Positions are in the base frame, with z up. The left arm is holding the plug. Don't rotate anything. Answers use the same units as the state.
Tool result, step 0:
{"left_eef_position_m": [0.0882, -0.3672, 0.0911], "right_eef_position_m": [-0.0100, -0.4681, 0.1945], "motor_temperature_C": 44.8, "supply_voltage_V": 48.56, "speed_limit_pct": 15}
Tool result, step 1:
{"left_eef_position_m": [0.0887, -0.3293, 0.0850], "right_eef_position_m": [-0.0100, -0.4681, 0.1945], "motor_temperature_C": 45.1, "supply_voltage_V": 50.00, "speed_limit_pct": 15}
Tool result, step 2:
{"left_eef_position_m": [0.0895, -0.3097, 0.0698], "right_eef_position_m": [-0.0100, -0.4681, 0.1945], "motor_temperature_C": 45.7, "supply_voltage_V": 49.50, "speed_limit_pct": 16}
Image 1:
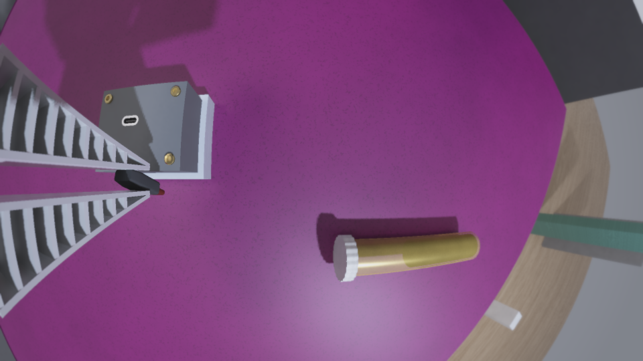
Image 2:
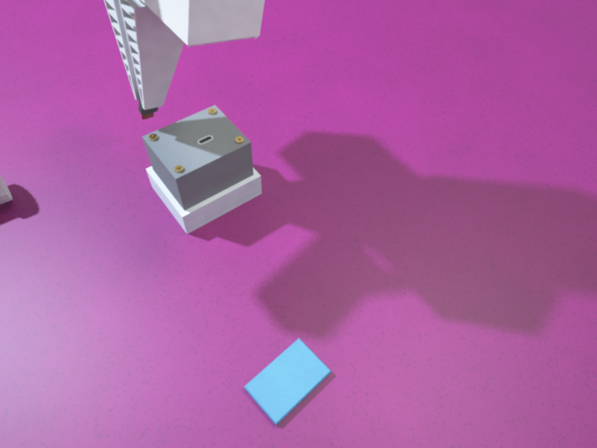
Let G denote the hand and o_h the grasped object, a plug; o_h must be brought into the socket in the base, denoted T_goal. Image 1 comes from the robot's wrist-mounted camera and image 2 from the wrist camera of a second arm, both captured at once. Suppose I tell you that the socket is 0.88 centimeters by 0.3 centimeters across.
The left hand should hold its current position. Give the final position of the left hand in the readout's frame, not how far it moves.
[0.0895, -0.3097, 0.0698]

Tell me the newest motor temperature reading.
45.7 C

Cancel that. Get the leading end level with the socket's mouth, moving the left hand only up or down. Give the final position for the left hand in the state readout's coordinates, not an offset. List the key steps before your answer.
Now at [0.0895, -0.3097, 0.0698]
Move by [0.0000, 0.0000, -0.0039]
x: 0.0895 + 0.0000 = 0.0895
y: -0.3097 + 0.0000 = -0.3097
z: 0.0698 - 0.0039 = 0.0659
Answer: [0.0895, -0.3097, 0.0659]
